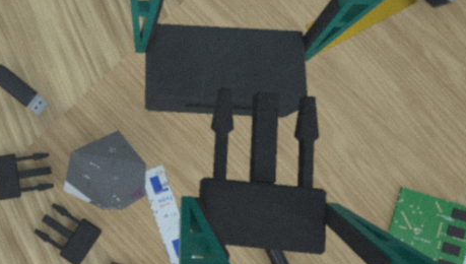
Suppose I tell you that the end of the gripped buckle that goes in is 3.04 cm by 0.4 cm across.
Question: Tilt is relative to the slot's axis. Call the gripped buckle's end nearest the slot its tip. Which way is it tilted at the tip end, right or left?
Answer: right

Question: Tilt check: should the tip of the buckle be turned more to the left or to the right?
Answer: left

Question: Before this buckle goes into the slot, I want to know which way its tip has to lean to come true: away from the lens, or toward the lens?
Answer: Away from the lens

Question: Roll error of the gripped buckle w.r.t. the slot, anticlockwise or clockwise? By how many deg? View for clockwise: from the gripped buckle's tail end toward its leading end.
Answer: 0.9° anticlockwise

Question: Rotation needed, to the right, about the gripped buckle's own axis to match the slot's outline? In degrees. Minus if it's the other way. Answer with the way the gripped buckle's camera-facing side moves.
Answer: 0.9

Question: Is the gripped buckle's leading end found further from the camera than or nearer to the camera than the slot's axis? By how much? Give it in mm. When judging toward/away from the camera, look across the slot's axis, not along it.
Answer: 31.4 mm nearer
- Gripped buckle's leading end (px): (265, 93)
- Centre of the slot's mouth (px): (228, 107)
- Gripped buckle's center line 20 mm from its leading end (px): (263, 161)
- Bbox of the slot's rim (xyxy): [183, 103, 275, 111]
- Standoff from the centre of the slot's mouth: 4.5 mm
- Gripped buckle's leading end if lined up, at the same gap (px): (229, 119)
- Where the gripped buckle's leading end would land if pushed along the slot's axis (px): (265, 78)
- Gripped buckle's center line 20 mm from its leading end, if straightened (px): (269, 161)
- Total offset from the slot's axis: 33.4 mm
